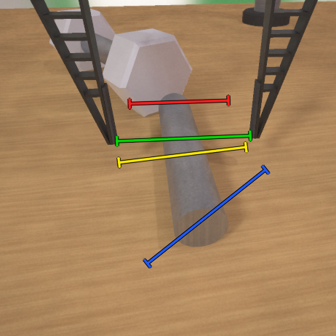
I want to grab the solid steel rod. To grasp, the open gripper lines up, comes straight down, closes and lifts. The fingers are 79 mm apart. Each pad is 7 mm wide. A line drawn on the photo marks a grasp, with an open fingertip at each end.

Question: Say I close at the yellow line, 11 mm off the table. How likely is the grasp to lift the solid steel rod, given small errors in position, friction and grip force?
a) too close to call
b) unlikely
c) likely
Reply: c
